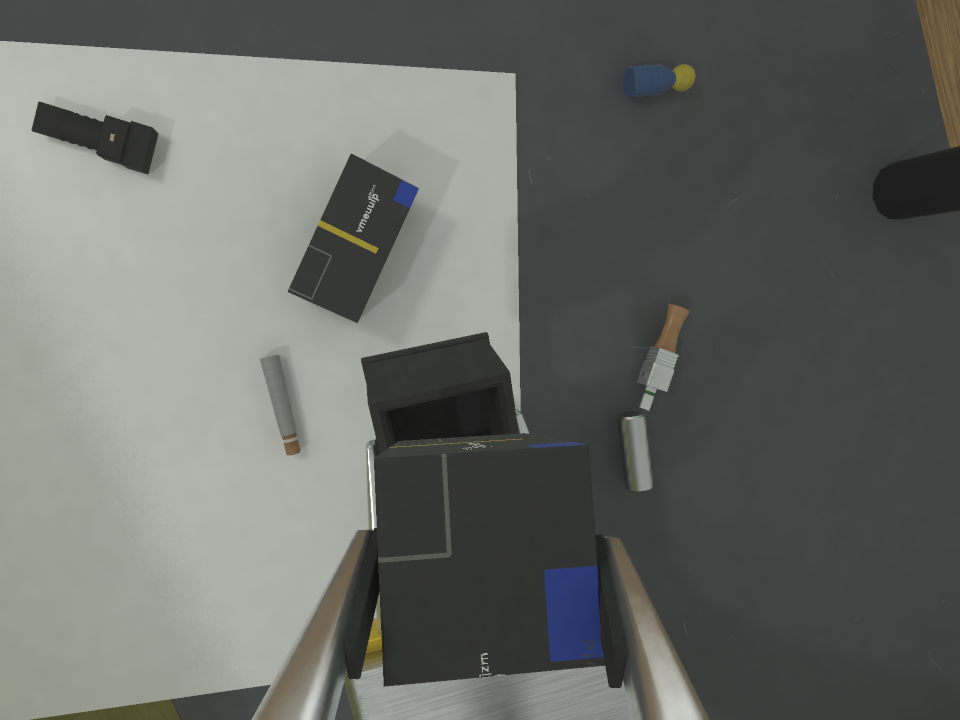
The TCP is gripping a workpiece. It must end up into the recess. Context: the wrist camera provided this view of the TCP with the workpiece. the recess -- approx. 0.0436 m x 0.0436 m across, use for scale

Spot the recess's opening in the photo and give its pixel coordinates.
[452, 451]
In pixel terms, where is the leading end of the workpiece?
[465, 501]
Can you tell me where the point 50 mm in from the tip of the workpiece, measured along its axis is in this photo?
[476, 528]
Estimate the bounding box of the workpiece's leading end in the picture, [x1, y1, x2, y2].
[400, 434, 531, 569]
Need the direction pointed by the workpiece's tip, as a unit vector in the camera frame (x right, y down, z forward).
[-0.08, 0.09, 0.99]
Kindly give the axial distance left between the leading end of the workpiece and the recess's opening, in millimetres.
34 mm
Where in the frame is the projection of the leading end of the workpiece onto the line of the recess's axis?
[467, 497]
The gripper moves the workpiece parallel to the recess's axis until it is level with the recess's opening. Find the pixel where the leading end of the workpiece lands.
[450, 454]
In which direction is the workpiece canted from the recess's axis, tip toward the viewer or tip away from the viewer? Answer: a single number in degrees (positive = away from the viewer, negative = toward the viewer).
+25
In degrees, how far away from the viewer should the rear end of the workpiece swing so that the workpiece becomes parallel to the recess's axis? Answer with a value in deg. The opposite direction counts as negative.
+25
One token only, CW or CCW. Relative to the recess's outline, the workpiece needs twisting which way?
CCW
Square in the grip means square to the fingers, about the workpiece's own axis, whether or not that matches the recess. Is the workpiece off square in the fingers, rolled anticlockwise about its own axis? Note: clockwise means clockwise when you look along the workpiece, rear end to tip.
yes
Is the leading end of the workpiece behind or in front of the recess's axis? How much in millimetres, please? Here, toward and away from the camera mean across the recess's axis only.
behind, 1 mm
